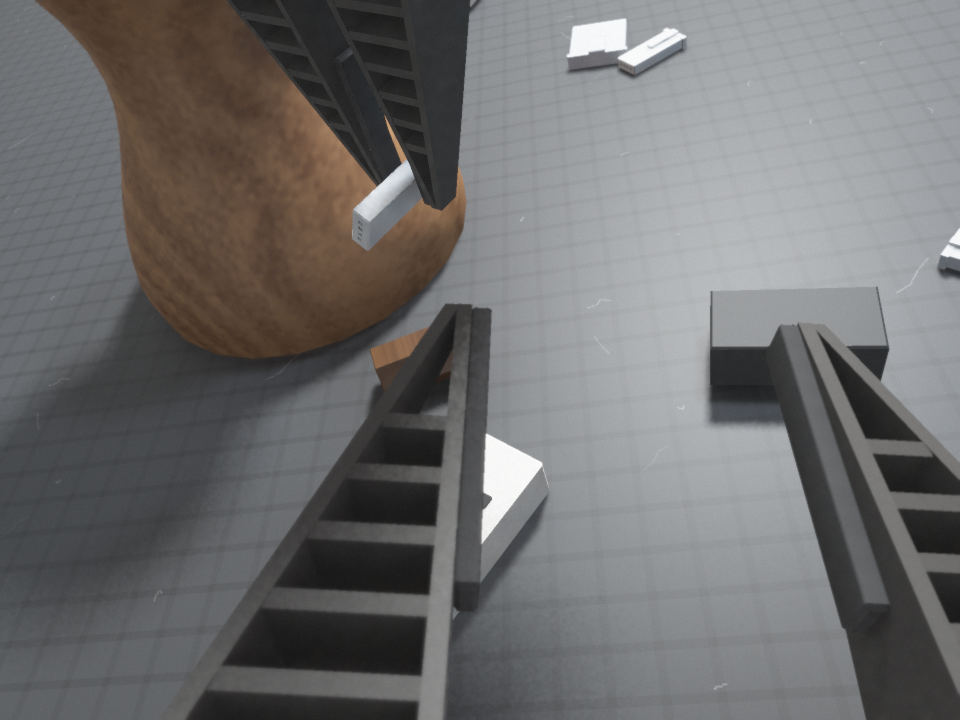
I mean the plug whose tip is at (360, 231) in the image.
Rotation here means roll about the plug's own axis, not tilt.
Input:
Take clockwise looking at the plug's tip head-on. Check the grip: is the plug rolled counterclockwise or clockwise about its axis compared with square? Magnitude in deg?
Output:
Clockwise, 30°
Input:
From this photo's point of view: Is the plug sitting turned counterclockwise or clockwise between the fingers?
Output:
Clockwise
